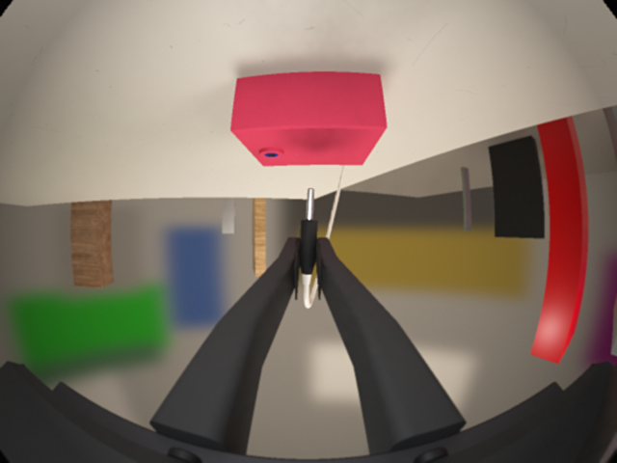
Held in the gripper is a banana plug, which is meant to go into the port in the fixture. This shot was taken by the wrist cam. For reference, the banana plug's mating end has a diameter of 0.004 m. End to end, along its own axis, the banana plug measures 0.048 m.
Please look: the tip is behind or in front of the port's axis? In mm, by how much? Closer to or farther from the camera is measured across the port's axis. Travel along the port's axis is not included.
Behind, 8 mm

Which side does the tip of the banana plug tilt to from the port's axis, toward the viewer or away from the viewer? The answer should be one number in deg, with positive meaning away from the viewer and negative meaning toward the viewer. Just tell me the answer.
0

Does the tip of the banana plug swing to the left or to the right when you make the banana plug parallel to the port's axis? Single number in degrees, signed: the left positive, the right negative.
3

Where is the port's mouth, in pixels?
(271,155)

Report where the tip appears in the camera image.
(311,188)

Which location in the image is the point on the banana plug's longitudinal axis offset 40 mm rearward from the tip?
(307,259)

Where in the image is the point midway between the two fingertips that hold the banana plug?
(307,250)

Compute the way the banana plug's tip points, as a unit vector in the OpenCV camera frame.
[0.05, -1.00, -0.02]

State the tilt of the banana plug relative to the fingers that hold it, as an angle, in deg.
75 degrees

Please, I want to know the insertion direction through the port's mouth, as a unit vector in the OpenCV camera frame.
[0.00, -1.00, -0.02]

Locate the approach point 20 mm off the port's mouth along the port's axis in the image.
(270,191)

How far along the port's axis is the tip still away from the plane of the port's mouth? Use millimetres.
17 mm

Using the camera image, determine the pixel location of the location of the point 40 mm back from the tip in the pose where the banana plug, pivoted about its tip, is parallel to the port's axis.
(311,259)

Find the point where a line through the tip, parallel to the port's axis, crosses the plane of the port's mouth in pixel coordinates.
(310,159)
